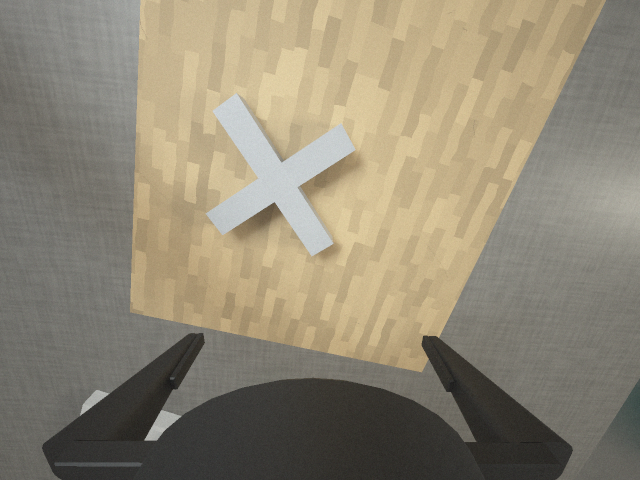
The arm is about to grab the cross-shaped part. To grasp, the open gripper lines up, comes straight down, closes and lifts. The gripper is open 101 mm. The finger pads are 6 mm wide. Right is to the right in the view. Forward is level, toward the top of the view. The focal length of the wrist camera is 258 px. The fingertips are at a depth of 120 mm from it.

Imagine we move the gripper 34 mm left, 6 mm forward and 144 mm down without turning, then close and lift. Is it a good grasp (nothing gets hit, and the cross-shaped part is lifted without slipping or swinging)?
No.

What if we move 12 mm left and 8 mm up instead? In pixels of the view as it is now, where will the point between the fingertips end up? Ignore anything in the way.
(286, 351)

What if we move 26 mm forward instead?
(313, 288)

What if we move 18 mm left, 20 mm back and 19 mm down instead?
(282, 345)

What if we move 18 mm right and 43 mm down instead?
(343, 291)
